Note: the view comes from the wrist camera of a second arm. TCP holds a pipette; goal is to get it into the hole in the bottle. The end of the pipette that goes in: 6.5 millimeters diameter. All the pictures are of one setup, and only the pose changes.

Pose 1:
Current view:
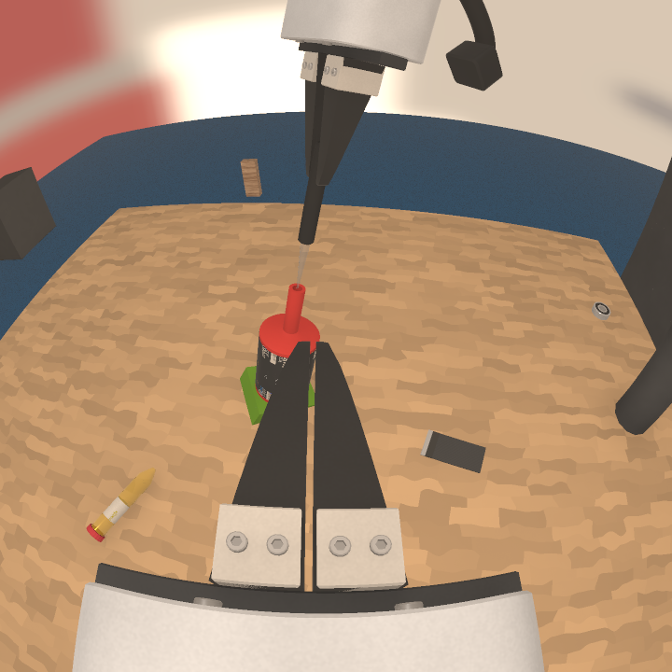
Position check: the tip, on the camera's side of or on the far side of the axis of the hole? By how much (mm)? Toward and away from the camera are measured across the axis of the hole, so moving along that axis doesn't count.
0.0 mm
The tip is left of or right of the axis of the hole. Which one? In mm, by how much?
0.0 mm
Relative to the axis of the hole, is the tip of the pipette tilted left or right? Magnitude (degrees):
0°

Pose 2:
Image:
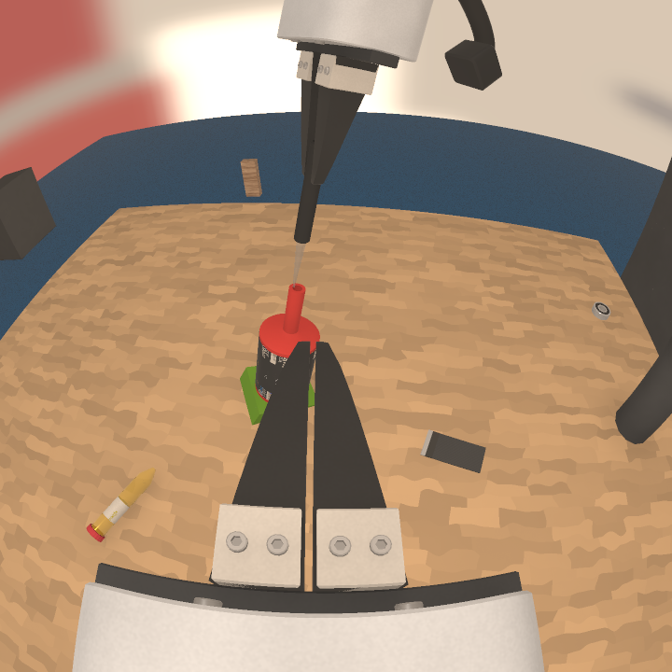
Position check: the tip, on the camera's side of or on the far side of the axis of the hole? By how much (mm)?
0.5 mm to the far side
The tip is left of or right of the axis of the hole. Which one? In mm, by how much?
2.7 mm left
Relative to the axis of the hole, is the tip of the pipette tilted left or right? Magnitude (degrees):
0°

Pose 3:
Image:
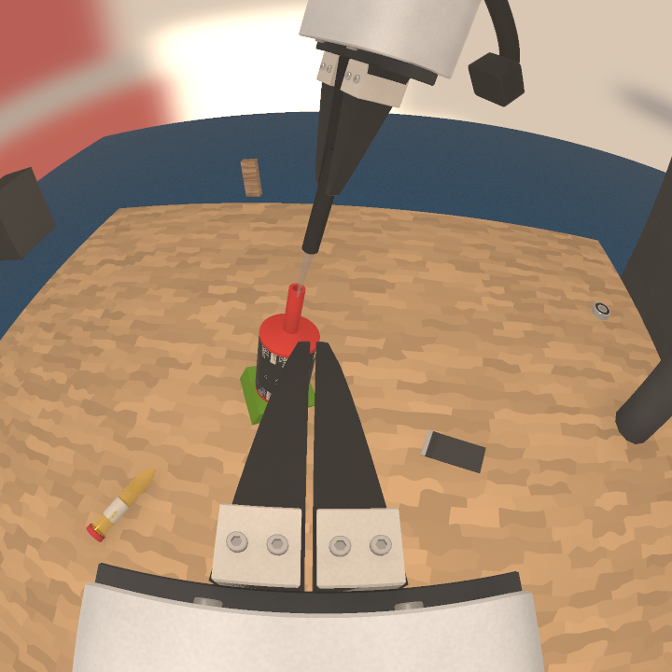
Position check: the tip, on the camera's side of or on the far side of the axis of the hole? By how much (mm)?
10.0 mm to the camera's side
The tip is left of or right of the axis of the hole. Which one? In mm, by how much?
1.0 mm right
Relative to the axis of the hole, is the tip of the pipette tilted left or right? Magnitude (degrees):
4° left

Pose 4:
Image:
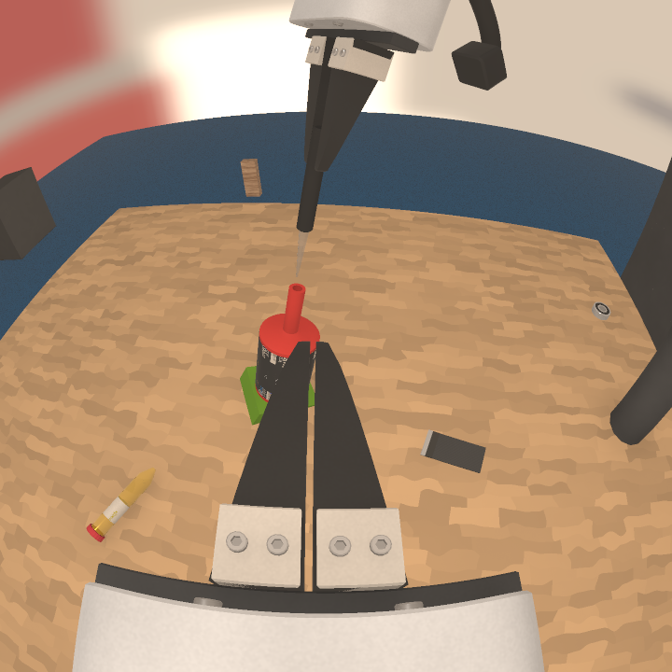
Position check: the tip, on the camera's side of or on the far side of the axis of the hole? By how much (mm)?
0.1 mm to the camera's side
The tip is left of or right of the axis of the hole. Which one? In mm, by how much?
1.8 mm left
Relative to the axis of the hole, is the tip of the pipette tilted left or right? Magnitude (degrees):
1° right

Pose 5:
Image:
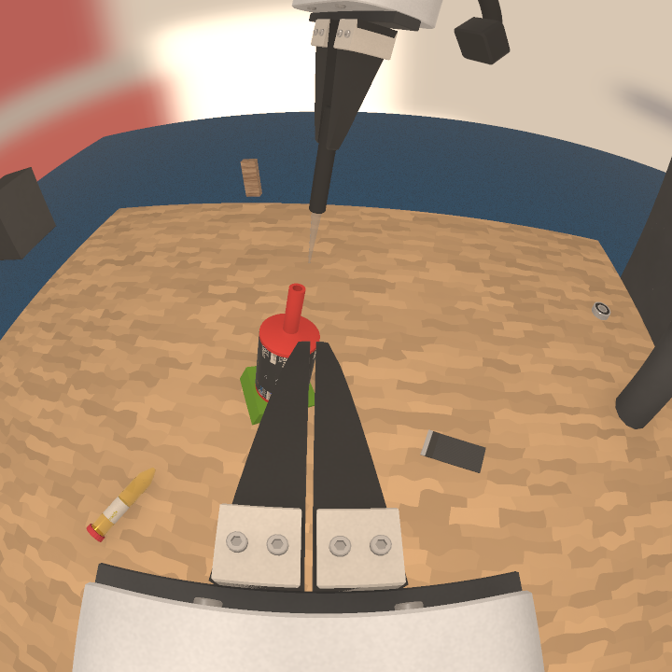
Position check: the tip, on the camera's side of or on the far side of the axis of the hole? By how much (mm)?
1.7 mm to the far side
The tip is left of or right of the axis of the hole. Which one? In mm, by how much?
4.9 mm right
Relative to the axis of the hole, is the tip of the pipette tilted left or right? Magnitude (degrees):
2° right

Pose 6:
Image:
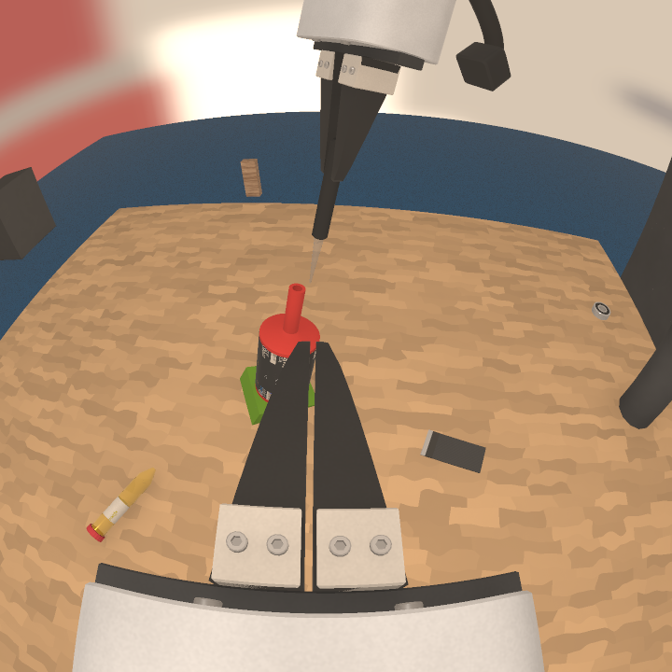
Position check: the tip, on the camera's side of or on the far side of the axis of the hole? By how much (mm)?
5.9 mm to the far side
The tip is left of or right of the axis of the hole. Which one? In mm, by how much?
8.2 mm right
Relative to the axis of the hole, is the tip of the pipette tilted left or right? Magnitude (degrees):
0°

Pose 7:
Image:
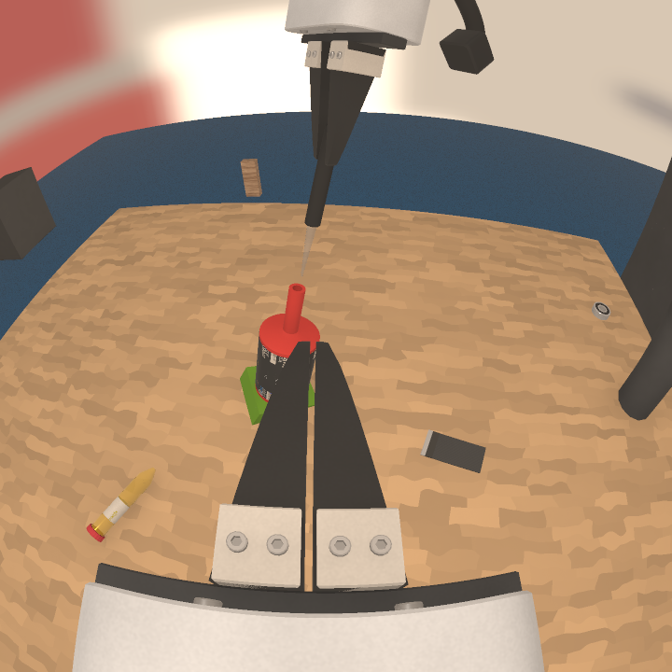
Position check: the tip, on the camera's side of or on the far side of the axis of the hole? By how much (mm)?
1.5 mm to the far side
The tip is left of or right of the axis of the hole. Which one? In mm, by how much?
1.5 mm right
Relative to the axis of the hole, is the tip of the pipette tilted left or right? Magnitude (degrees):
1° left
